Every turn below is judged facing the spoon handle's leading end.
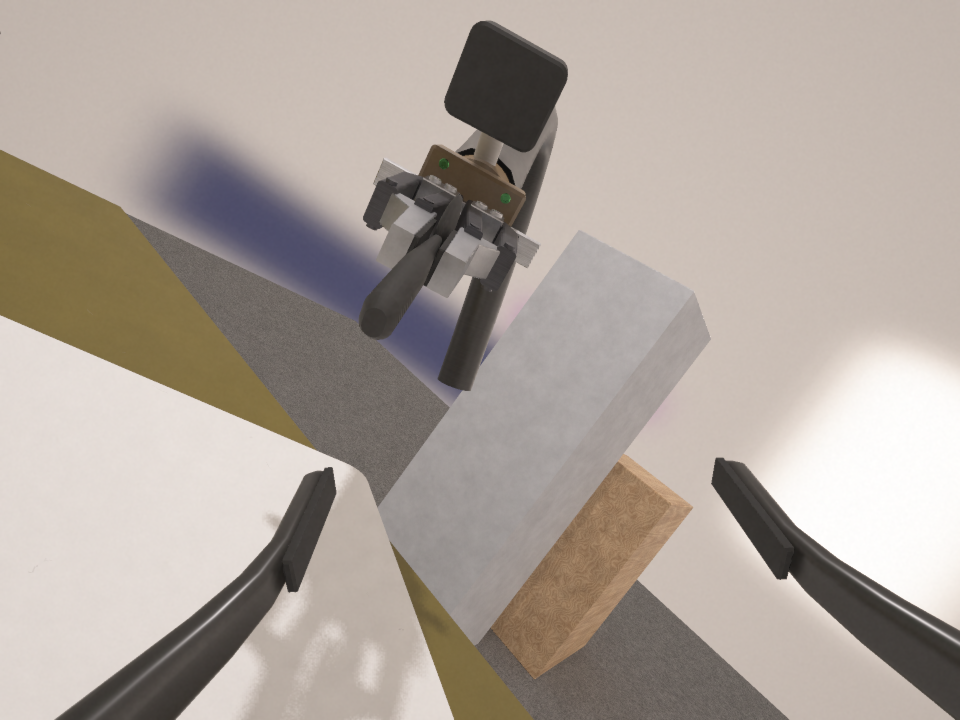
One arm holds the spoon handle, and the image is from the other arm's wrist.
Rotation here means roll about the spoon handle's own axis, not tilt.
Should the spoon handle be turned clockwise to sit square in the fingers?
Yes
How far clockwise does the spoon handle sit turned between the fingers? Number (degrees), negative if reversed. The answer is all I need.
-5
